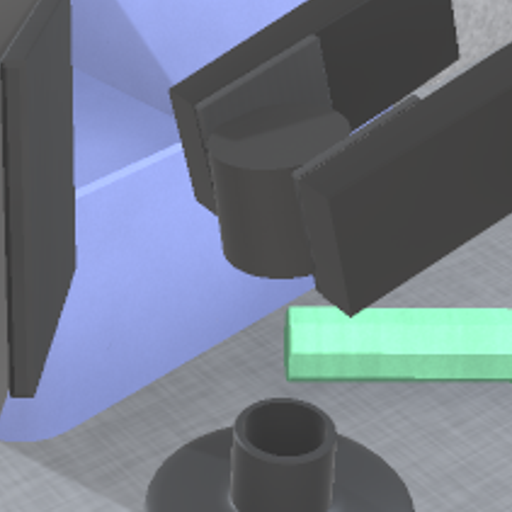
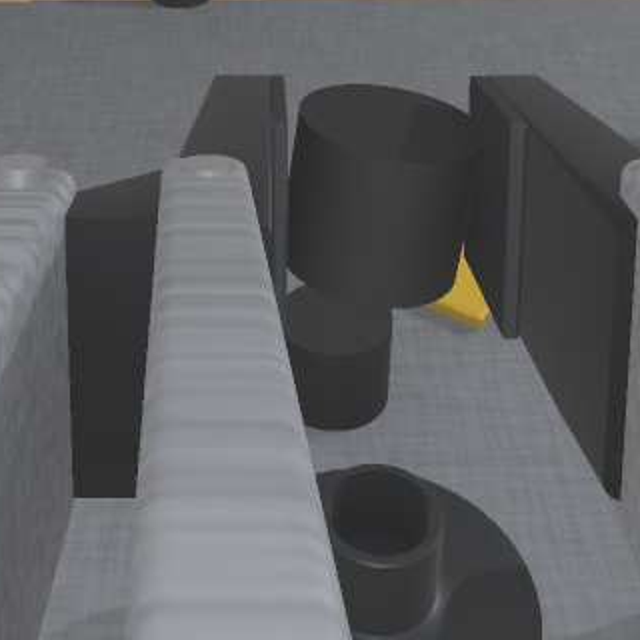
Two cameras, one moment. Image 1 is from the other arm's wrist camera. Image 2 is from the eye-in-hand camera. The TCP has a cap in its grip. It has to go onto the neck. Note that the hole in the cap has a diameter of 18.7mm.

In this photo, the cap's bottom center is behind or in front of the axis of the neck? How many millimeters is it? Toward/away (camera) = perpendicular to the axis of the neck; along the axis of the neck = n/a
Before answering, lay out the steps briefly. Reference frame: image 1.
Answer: Image 1: bottom at (292, 242), neck at (285, 428)
Image 2: bottom at (366, 259), neck at (379, 511)
Let g be the gap along the axis, d the offset away from image 1's camera, and s the offset to the right in image 1
s ≈ -0.7 mm
In image 1 it looks 28.1 mm out along the axis: 0.79 g + 0.61 d = 28.1
In image 2 it looks 28.4 mm out along the axis: 0.67 g - 0.4 d - 0.63 s = 28.4
Solving: g = 39.0 mm, d = -4.5 mm
Answer: in front, 4.5 mm
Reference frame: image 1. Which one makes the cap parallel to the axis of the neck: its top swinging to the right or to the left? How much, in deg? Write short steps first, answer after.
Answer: Bottom at (292, 242)
10 mm back along its center line: (285, 186)
If it were straight, that would be at (296, 186)
The difference has a component of 10.7 px to the left
At about 6.46 px/mm, that's 10.7 / 6.46 = 1.7 mm
Its top leans asin(1.7 / 10) = 10° that way, so its bottom points to the right
Answer: right, 10 degrees
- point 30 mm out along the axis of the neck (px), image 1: (294, 276)
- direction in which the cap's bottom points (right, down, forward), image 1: [0.12, 0.93, 0.34]
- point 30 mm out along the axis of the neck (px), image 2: (390, 337)
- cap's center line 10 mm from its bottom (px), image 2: (379, 187)
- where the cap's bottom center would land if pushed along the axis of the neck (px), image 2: (354, 490)
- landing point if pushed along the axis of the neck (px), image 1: (279, 446)
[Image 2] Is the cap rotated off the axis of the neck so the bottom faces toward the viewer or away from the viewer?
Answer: toward
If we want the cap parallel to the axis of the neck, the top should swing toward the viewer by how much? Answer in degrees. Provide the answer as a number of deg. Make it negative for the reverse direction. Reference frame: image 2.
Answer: 7
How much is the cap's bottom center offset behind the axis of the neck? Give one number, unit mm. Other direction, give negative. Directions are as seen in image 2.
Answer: 3.1
